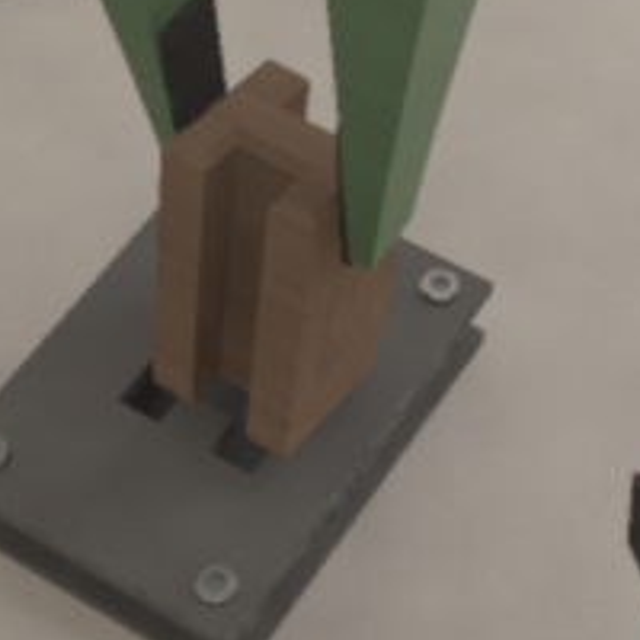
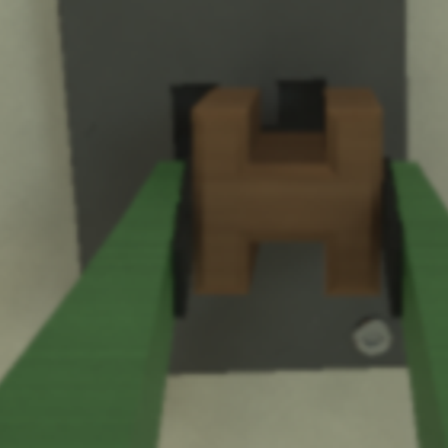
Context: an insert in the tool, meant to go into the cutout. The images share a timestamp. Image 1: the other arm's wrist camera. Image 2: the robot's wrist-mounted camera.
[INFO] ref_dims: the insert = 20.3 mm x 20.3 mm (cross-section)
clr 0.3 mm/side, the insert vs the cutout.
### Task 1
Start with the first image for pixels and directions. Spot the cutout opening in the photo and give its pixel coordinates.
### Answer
[229, 380]
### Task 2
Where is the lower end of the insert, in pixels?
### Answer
[264, 378]
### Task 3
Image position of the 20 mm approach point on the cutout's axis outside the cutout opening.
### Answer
[223, 287]
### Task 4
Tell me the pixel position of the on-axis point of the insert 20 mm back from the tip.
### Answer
[276, 264]
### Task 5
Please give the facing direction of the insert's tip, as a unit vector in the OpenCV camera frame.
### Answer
[-0.09, 0.59, 0.80]
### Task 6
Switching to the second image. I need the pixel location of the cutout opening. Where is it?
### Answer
[251, 157]
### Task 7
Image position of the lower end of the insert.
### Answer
[292, 164]
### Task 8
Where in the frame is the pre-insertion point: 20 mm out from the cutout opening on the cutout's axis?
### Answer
[247, 200]
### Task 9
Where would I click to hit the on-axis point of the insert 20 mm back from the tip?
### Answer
[290, 182]
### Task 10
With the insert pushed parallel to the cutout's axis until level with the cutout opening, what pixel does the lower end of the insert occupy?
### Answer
[292, 154]
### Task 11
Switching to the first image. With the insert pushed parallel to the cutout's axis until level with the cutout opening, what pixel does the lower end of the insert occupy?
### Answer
[265, 398]
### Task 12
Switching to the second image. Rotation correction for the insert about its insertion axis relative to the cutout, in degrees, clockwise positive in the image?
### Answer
-2.3
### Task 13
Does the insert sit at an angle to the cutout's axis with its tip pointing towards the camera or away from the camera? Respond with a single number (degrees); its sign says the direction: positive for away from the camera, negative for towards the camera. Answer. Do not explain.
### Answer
9.3
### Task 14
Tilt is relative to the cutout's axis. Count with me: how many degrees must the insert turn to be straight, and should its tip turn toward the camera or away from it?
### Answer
9.3 degrees, toward the camera.
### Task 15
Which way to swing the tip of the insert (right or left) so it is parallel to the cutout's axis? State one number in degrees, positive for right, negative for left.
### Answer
-1.2
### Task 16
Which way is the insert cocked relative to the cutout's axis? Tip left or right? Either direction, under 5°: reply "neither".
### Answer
neither
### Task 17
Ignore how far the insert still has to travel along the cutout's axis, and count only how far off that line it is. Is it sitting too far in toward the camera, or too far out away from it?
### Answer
Too far in toward the camera
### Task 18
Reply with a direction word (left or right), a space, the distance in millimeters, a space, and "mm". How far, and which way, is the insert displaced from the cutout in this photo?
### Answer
right 5.5 mm
